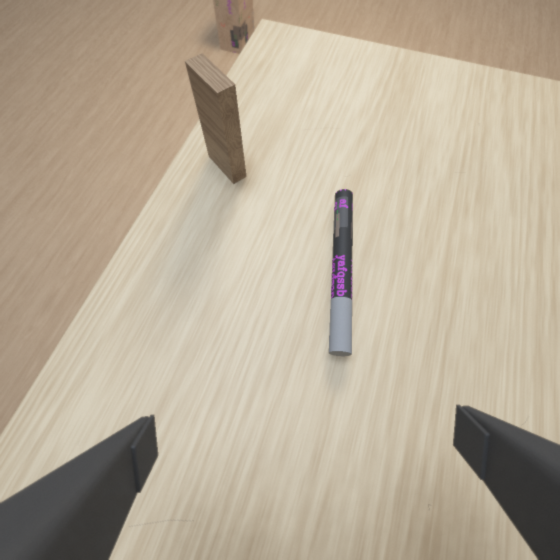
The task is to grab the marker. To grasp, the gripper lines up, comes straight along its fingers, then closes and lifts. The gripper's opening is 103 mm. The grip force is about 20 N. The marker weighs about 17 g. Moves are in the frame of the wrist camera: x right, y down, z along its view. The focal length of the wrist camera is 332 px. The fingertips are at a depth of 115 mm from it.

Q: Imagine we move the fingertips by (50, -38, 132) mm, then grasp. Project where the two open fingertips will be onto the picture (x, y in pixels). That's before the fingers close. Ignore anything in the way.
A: (290, 299) and (428, 296)

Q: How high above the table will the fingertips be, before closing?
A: 12 mm

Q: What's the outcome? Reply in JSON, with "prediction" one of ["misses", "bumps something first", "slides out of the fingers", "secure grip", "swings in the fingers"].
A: {"prediction": "secure grip"}
